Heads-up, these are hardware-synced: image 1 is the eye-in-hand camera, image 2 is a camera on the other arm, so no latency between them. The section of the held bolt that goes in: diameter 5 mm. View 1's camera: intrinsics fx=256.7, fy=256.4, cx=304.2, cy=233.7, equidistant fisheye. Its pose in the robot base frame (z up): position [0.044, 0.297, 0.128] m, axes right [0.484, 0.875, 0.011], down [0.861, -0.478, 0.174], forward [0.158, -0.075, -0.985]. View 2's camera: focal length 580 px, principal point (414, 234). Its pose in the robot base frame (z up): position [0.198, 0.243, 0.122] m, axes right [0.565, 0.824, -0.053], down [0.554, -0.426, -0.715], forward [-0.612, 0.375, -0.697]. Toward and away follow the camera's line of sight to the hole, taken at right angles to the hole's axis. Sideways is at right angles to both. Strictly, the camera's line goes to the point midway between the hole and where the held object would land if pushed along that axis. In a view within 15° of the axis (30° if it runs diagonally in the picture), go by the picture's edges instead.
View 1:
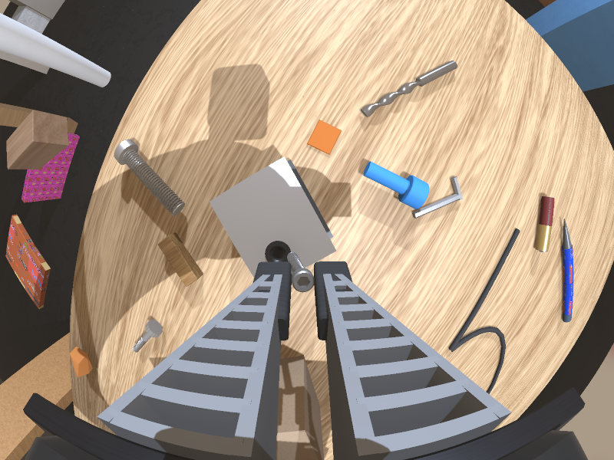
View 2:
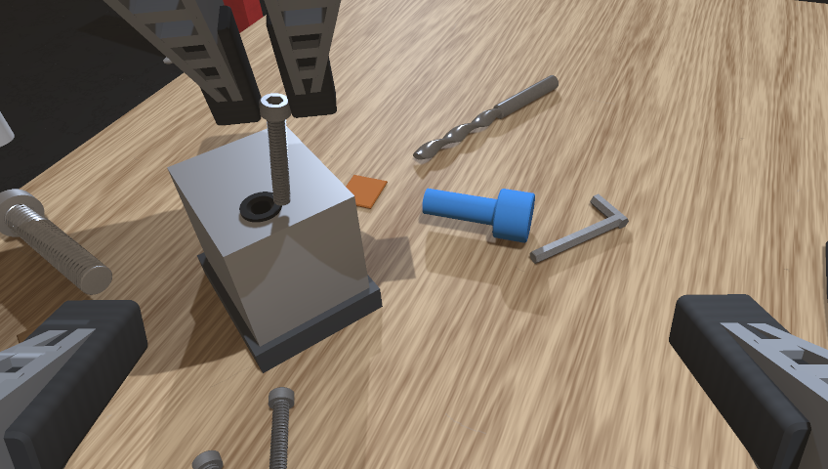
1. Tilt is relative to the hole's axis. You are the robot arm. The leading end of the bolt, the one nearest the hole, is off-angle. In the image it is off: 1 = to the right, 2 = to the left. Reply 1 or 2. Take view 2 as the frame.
2
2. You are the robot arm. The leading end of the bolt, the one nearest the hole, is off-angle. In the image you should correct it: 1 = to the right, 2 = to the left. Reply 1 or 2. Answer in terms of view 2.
1
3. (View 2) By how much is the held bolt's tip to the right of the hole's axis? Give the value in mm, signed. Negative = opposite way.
6
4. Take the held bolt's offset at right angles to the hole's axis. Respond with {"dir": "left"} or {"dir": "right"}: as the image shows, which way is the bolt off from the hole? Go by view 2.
{"dir": "right"}
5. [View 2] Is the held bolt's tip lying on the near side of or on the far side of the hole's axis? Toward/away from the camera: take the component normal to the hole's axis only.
Near side
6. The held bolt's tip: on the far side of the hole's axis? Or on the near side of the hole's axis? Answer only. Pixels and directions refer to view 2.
Near side
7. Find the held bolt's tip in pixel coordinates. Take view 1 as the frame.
(292, 257)
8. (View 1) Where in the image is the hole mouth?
(277, 254)
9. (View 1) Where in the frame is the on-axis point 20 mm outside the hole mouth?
(273, 267)
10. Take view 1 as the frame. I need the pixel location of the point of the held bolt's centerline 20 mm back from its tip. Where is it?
(298, 270)
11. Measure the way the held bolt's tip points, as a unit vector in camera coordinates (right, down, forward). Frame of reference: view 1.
[-0.16, -0.17, 0.97]
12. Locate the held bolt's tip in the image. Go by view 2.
(282, 200)
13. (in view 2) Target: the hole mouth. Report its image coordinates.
(260, 205)
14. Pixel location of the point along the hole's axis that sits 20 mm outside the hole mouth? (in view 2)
(242, 148)
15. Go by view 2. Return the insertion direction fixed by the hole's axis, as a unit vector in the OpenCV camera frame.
[0.05, 0.72, 0.70]
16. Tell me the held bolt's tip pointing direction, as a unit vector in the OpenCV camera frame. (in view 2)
[-0.10, 0.72, 0.68]
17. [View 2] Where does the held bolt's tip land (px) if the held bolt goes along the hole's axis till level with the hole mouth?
(283, 204)
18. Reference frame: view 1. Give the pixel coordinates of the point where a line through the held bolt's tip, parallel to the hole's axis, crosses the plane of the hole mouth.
(292, 256)
